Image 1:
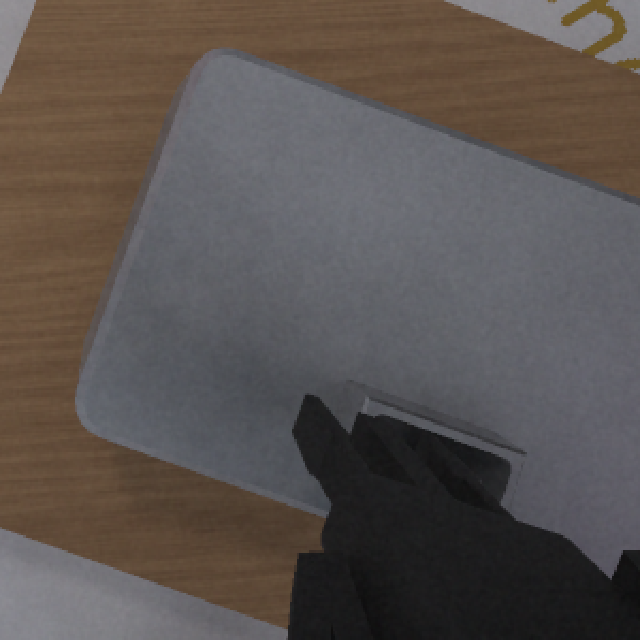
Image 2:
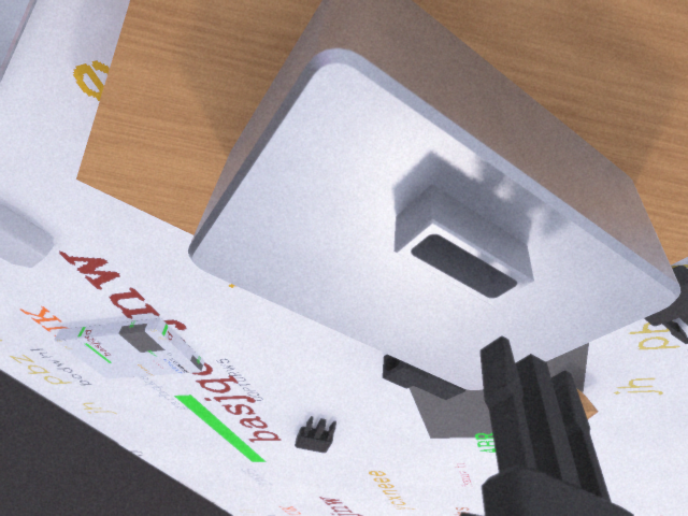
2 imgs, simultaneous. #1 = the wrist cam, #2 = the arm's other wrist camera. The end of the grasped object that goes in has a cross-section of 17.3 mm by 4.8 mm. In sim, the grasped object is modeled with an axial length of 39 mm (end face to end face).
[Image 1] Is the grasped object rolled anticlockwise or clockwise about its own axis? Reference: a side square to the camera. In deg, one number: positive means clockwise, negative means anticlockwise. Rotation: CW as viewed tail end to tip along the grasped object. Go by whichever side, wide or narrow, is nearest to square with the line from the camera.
-34
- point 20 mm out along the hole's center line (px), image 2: (473, 384)
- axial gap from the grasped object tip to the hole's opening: 10.4 mm
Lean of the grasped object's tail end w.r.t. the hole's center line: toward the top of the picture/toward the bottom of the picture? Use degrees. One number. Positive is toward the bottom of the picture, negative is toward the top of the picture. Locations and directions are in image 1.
6
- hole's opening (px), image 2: (465, 268)
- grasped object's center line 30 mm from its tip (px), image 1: (506, 622)
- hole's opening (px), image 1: (437, 460)
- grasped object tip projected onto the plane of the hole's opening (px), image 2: (517, 308)
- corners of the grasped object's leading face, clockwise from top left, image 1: (305, 392), (436, 436), (421, 477), (291, 433)
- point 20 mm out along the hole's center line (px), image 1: (525, 534)
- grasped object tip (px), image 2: (526, 362)
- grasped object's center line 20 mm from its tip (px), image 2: (557, 493)
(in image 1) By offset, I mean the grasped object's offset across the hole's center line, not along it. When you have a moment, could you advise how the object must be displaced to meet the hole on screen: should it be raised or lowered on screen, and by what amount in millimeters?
Lowered, 6.6 mm
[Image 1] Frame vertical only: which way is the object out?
Toward the top
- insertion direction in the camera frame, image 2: [0.10, -0.75, 0.66]
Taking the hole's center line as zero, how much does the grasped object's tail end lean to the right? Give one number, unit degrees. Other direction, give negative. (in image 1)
0
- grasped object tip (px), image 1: (364, 435)
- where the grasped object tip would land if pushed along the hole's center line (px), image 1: (335, 407)
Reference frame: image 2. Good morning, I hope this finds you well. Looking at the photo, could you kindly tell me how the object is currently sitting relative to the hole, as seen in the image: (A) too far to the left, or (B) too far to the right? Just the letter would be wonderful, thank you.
B
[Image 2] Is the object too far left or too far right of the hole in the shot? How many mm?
Right, 7.5 mm
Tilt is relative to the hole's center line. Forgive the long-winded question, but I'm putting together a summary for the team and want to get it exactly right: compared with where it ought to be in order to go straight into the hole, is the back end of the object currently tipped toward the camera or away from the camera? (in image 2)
Toward
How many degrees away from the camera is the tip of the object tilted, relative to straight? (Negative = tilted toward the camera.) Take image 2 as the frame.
5°
